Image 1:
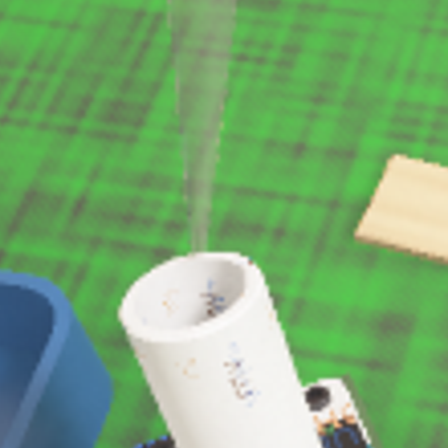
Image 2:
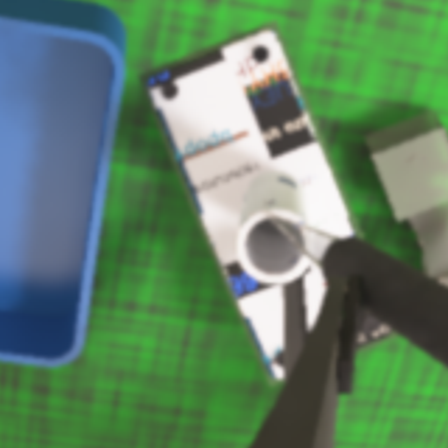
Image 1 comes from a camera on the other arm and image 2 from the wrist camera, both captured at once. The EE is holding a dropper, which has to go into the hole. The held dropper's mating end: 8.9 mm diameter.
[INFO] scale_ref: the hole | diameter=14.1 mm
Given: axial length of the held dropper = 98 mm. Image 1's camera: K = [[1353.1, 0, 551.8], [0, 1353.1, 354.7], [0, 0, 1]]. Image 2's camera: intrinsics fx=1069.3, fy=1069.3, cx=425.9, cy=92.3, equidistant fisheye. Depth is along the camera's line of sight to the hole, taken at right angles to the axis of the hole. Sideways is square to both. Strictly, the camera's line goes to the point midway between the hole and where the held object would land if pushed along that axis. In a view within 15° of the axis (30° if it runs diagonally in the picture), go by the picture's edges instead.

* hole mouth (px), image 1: (190, 292)
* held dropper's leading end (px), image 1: (198, 251)
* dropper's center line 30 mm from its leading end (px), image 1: (201, 38)
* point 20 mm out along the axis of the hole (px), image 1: (136, 154)
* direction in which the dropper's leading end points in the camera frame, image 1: [-0.18, 0.74, 0.64]
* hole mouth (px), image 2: (274, 246)
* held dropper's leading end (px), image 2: (273, 216)
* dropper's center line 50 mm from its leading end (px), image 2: (357, 270)
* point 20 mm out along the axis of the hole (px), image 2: (274, 268)
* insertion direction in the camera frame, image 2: [-0.13, -0.09, 0.99]
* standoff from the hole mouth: 0.0011 m
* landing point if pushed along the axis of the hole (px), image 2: (273, 215)
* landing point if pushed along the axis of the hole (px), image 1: (200, 258)
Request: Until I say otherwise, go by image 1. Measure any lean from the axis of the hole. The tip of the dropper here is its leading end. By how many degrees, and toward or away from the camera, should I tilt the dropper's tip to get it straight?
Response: 7.8 degrees, toward the camera.
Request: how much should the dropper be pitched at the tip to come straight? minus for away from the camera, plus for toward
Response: +7.8°
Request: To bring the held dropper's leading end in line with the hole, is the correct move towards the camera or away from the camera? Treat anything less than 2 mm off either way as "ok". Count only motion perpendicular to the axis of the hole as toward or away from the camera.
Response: towards
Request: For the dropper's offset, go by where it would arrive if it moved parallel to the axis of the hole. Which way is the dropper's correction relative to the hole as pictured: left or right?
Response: Left
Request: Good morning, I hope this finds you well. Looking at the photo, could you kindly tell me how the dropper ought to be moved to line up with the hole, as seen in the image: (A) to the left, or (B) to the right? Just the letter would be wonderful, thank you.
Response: A
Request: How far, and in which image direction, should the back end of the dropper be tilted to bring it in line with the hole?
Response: 16.6° to the left
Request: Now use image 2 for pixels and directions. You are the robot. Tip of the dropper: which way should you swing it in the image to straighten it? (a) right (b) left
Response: a
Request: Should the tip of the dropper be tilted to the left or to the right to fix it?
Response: The tip should be tilted to the right.
